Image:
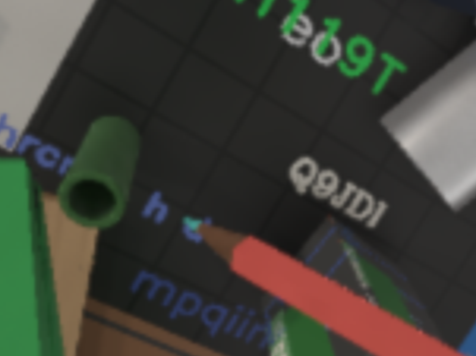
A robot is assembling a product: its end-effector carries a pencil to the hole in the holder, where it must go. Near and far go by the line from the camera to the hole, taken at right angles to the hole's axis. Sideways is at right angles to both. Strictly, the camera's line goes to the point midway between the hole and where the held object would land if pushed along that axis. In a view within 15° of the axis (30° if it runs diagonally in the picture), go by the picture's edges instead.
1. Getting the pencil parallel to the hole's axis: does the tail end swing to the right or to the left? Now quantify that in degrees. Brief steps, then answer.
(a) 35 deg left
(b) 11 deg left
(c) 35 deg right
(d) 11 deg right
Leading end at (186, 220)
50 mm back along its center line: (372, 327)
If it were straight, that would be at (184, 319)
The difference has a component of 194.9 px to the right
At about 6.84 px/mm, that's 194.9 / 6.84 = 28.5 mm
Its tail end leans asin(28.5 / 50) = 35° that way, so its leading end points to the left
Final answer: a

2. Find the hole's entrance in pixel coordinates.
(92, 200)

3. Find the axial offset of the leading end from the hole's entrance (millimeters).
18.5

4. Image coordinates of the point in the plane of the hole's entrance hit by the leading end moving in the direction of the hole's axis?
(187, 194)

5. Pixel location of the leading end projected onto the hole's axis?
(82, 227)
